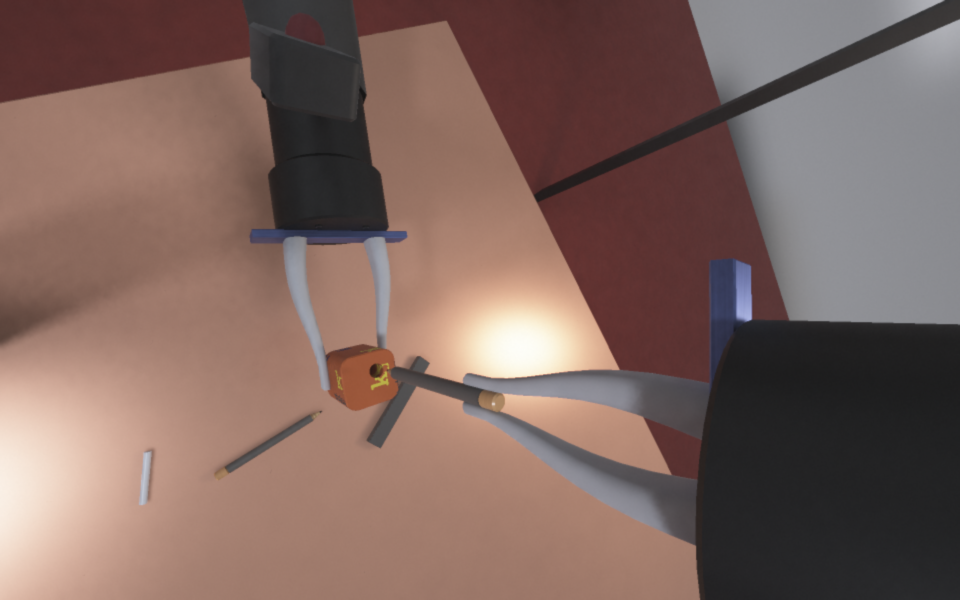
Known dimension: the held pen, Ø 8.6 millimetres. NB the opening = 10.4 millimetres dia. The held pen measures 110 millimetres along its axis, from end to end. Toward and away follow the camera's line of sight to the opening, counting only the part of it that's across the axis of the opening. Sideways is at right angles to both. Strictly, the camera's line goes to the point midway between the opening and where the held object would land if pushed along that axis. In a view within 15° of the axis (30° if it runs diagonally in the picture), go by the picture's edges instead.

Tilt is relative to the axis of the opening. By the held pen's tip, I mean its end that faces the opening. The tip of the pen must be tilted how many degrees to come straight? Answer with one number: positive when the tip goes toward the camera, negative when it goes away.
-4°

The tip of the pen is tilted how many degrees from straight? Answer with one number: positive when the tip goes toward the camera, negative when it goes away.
+4°

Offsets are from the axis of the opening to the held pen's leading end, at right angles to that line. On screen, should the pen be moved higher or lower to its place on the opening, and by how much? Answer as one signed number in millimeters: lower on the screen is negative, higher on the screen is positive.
-2.6 mm

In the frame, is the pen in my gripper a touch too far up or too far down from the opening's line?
up

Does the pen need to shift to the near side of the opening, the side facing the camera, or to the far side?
near

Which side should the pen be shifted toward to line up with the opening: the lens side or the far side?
the lens side

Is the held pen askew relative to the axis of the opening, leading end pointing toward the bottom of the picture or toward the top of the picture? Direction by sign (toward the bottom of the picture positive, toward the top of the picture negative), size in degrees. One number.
1

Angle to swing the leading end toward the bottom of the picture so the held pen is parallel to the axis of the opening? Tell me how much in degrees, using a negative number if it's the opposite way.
-1
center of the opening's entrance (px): (376,370)
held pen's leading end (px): (387,370)
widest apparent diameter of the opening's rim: 15 px
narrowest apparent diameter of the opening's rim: 13 px
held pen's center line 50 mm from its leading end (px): (427,381)
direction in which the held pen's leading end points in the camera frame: [-0.67, 0.01, 0.75]
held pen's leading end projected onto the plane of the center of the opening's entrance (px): (381,368)
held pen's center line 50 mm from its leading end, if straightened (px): (422,382)
